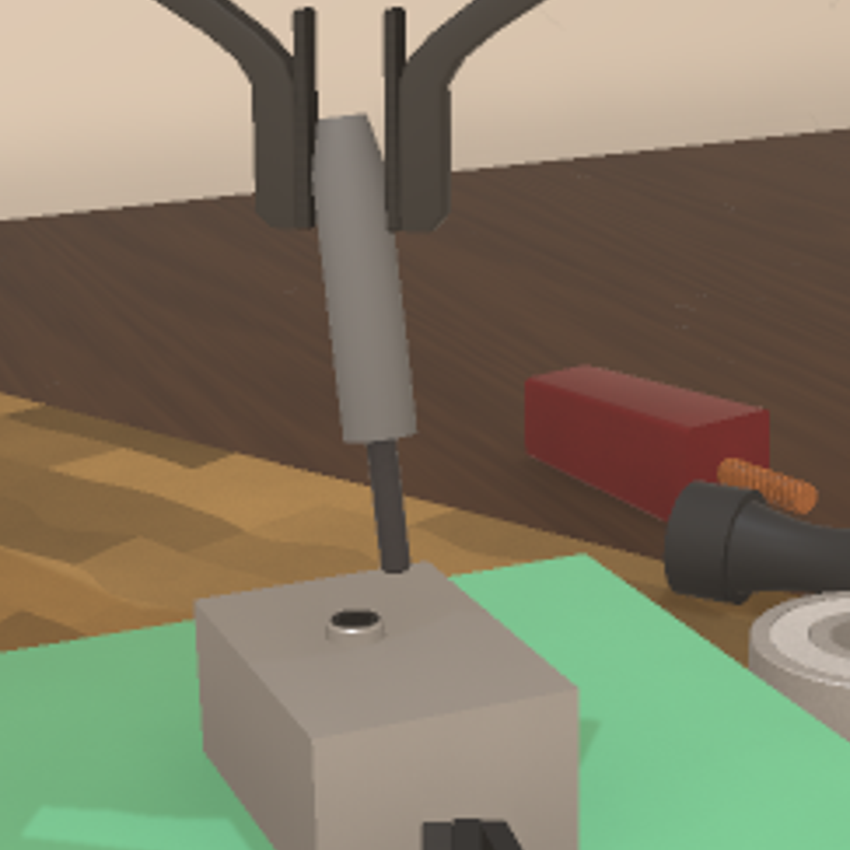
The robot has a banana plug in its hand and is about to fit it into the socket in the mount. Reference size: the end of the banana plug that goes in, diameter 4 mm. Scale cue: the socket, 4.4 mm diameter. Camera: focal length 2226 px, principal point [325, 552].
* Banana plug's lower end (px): [396, 571]
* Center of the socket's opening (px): [355, 619]
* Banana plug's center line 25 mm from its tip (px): [374, 382]
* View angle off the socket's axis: 68°
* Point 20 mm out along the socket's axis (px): [349, 475]
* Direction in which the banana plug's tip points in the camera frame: [0.12, 0.98, 0.17]
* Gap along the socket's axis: 6 mm
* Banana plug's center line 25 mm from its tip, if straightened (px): [390, 388]
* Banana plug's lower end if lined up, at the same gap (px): [353, 574]
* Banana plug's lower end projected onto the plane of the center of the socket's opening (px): [398, 616]

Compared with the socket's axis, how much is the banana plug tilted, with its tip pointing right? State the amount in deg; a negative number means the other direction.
5

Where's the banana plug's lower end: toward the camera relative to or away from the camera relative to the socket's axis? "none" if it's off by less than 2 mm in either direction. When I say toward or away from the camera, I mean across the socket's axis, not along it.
none

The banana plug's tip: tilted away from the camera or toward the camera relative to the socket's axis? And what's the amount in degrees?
Toward, 11°

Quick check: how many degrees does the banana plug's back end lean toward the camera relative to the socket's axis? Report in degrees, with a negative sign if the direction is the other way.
-11
